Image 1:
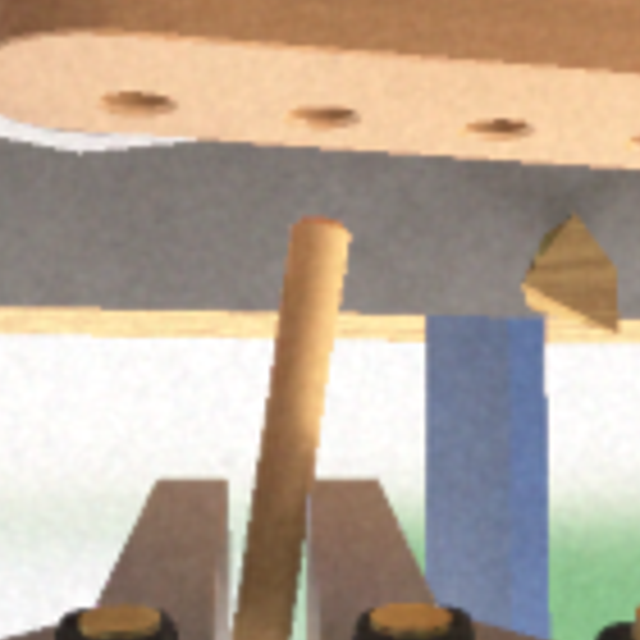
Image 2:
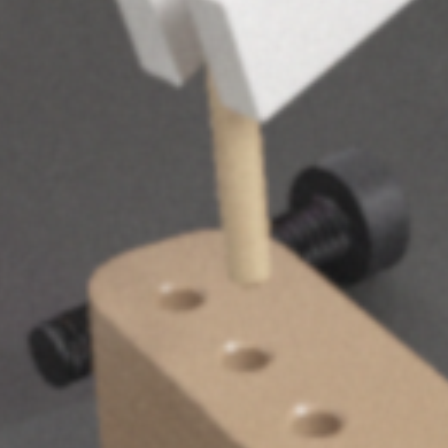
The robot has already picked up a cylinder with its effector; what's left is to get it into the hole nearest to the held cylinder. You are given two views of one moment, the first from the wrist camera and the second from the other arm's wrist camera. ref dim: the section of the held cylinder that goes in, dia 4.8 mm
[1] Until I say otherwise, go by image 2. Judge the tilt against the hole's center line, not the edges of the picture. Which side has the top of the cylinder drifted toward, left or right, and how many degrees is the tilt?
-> Left, 3°

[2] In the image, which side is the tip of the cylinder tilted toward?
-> Right

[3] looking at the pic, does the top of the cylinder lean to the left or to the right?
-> left

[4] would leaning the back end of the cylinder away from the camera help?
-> no

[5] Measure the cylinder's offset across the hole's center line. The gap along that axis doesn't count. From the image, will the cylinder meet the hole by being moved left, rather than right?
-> Yes

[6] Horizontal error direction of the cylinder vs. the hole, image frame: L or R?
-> R

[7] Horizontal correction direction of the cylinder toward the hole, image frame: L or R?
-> L
